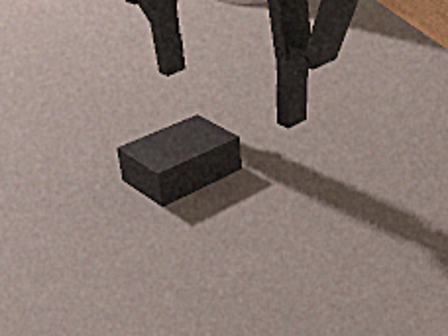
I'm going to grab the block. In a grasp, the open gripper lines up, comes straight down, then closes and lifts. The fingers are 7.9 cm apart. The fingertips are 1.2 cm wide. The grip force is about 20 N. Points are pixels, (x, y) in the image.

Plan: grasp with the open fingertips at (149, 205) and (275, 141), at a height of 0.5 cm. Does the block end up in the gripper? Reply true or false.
true
